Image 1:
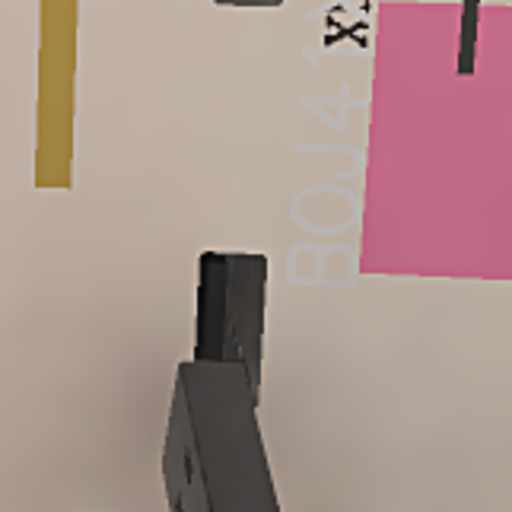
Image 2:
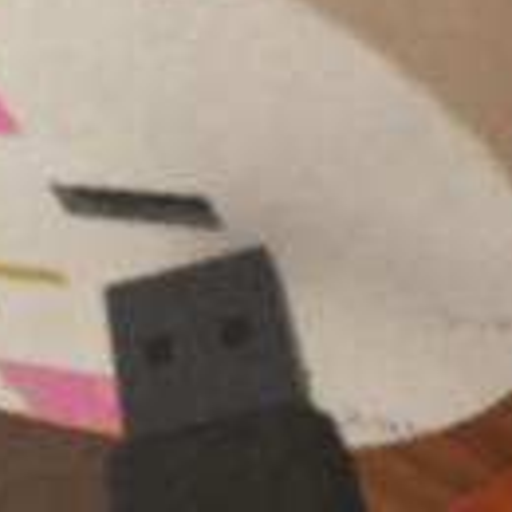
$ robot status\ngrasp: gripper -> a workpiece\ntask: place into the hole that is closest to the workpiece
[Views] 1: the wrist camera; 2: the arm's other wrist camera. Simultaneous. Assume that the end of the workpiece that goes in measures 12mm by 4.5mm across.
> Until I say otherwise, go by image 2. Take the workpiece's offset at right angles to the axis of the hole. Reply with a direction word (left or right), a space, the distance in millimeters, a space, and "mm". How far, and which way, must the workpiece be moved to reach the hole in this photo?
left 4.8 mm
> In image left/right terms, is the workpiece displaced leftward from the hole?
No
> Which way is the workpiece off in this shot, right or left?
It's off to the right.
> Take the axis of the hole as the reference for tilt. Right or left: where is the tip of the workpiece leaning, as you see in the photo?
left
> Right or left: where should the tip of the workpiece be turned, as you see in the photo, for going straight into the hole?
right
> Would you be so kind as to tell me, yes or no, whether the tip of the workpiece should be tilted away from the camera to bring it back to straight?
No
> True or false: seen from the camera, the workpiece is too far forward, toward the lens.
False
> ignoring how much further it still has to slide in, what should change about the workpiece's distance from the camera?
make it closer
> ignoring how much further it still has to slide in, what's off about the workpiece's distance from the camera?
it's too far
